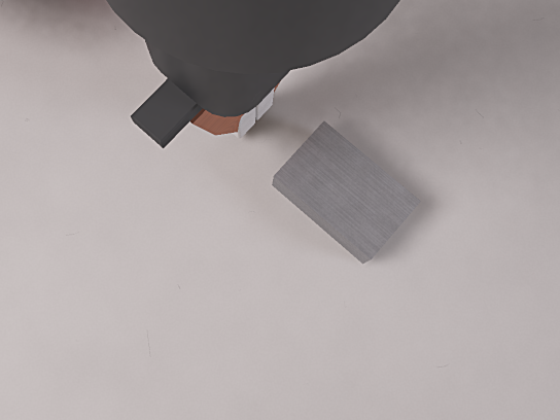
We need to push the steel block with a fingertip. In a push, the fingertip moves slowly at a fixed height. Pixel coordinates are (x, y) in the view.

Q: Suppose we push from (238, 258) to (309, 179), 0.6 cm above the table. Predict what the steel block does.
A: It slides, and turns clockwise by about 40° (seen from above).
